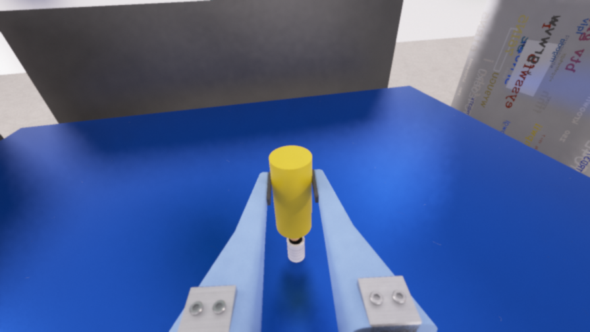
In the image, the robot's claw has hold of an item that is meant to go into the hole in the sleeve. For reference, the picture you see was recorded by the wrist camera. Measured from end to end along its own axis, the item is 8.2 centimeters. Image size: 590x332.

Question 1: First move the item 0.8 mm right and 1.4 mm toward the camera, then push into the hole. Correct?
Yes. It's already straight, so go ahead.
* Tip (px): [294, 236]
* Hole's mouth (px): [295, 238]
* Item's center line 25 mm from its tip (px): [293, 216]
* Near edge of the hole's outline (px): [295, 244]
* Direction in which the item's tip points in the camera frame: [0.04, 0.81, 0.59]
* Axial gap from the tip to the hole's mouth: 0.9 mm
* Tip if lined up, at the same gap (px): [295, 238]
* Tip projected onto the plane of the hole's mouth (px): [294, 237]
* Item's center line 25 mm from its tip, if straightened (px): [293, 216]
